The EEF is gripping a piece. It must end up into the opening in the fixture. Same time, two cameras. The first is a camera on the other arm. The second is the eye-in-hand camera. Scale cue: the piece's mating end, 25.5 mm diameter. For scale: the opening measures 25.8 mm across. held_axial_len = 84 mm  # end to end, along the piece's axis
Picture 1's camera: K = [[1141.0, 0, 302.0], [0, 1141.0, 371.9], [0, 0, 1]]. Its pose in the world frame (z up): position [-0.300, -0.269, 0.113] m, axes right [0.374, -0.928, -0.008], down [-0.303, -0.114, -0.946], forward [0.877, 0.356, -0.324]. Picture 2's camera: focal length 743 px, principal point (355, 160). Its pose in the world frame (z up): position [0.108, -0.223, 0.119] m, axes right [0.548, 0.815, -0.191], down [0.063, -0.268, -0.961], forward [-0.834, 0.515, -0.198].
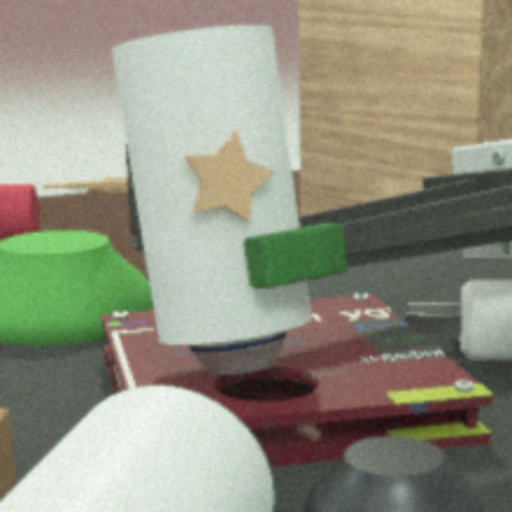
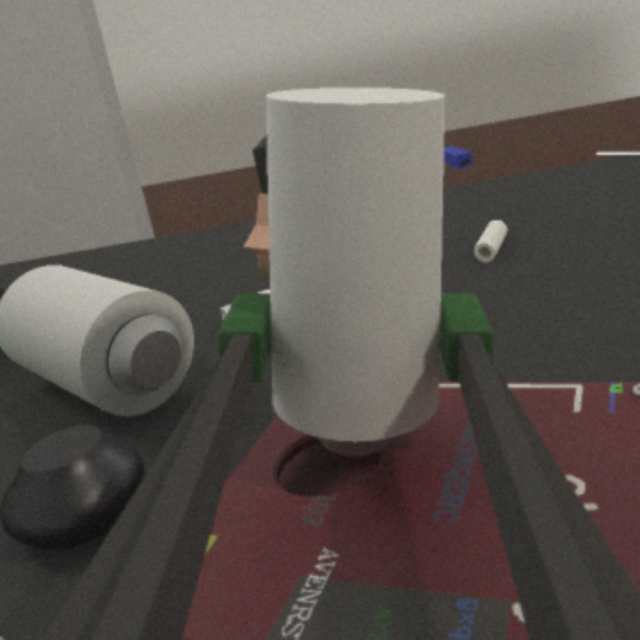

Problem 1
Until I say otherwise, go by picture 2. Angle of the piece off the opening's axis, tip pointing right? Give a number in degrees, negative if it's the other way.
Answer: -11.1
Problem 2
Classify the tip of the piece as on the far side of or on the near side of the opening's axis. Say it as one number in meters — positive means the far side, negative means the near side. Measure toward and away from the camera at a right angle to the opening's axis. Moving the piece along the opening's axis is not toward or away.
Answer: 0.0020
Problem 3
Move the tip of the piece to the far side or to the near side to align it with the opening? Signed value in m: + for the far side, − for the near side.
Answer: -0.0020
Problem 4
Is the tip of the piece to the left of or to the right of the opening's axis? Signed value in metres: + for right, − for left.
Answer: 0.0078
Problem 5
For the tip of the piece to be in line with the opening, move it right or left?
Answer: Left
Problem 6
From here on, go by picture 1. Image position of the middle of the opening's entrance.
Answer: (266, 383)
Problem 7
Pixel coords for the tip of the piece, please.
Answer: (241, 367)
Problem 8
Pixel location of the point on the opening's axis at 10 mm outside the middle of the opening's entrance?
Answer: (266, 347)
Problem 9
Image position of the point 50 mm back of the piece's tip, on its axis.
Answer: (212, 177)
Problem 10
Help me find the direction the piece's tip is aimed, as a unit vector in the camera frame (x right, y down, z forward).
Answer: [0.14, 0.97, 0.18]
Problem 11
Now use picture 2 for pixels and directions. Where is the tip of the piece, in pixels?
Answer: (355, 435)
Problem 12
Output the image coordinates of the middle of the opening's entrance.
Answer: (327, 459)
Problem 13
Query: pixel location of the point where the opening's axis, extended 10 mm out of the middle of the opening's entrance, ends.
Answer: (319, 422)
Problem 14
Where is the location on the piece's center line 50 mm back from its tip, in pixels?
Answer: (355, 240)
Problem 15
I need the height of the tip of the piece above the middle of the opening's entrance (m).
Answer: 0.0031 m
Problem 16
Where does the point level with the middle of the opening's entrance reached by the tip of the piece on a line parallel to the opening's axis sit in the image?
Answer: (357, 446)
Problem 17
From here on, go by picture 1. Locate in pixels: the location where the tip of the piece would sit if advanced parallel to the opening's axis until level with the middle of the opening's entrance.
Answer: (241, 378)
